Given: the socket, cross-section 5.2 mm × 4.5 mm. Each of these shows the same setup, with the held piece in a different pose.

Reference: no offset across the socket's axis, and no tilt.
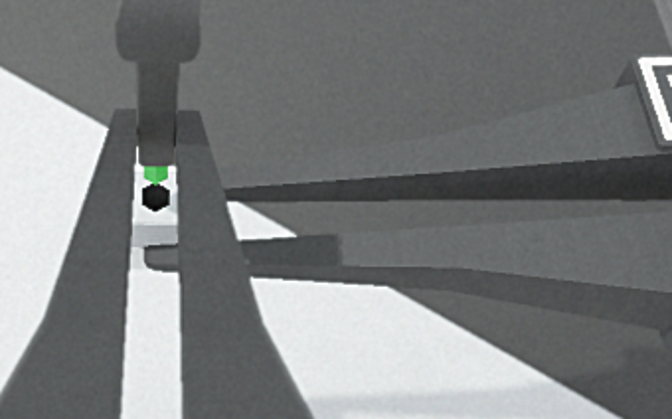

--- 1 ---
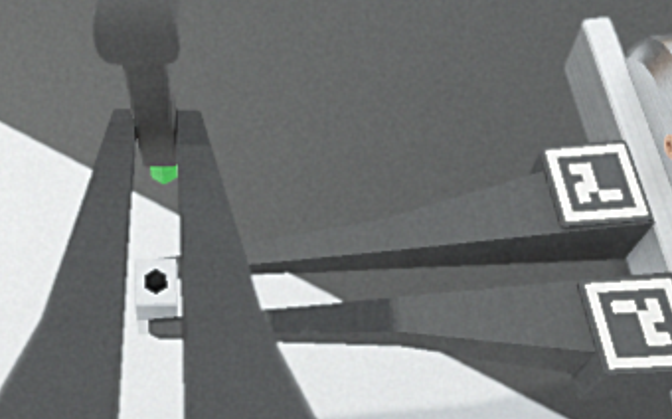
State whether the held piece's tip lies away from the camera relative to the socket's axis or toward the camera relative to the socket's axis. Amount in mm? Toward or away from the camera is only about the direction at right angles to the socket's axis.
away, 2.0 mm
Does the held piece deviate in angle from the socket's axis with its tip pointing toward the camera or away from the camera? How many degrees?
0 deg
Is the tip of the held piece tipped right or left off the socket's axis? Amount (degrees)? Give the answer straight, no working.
right, 3 deg
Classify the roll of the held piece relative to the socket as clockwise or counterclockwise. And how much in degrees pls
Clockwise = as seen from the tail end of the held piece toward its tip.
clockwise, 2 deg
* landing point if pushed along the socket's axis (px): [166, 271]

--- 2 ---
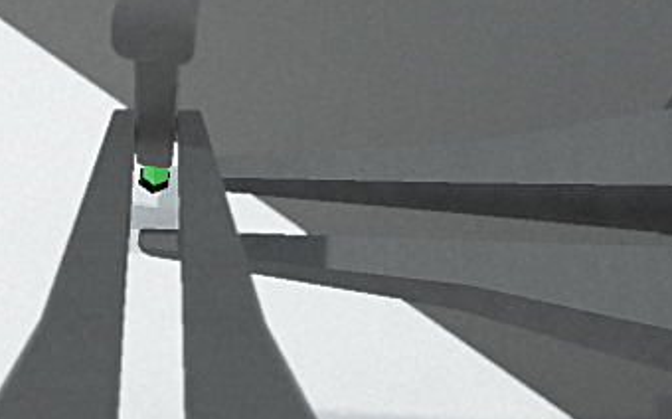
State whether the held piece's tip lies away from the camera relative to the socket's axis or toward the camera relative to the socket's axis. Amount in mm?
0.0 mm
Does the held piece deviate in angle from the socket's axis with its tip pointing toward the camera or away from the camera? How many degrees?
0 deg
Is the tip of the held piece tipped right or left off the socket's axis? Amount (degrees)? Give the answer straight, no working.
0 deg
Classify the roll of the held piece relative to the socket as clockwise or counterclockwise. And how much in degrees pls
0 deg
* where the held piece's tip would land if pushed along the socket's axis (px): [156, 177]

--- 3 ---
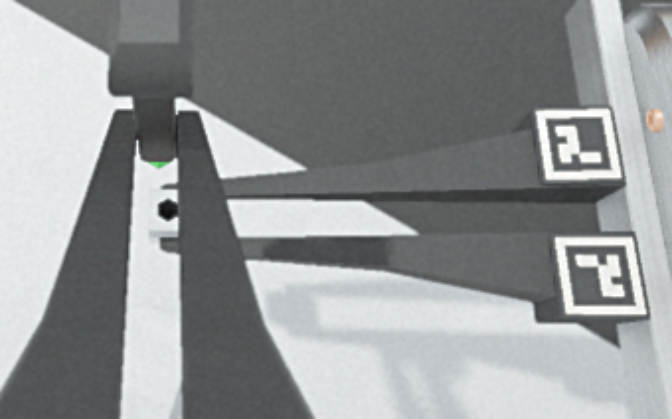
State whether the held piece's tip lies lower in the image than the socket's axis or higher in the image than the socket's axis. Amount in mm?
lower, 1.5 mm
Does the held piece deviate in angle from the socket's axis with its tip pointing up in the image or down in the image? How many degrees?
down, 3 deg
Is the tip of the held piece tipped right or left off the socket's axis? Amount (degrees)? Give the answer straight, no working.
right, 1 deg
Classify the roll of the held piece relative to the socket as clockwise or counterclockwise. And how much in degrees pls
0 deg
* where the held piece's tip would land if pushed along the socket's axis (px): [157, 216]

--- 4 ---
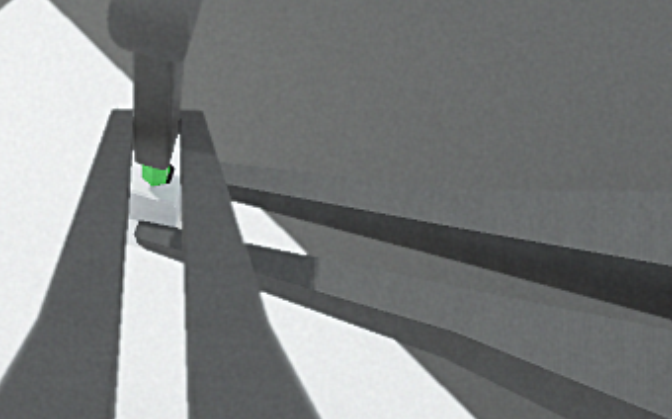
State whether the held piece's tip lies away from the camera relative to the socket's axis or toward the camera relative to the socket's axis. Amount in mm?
toward, 2.0 mm
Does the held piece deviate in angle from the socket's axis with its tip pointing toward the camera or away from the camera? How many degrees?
0 deg
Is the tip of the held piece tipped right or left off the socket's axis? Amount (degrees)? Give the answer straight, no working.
0 deg
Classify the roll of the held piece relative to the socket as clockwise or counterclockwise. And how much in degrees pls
counterclockwise, 2 deg
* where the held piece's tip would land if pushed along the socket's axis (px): [155, 182]
